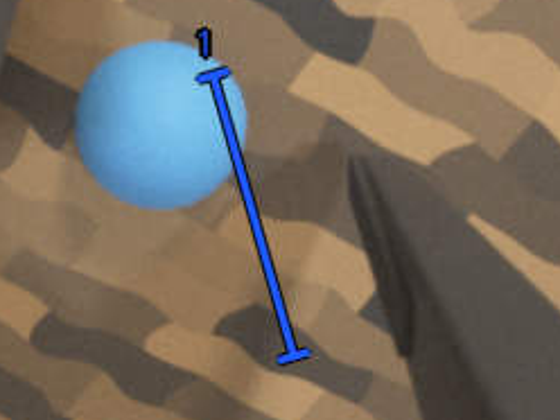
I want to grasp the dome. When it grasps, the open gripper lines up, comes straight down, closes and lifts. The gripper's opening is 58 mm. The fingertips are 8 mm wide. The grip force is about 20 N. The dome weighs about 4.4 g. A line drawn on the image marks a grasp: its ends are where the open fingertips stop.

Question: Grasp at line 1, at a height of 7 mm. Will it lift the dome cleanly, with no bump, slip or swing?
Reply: No.
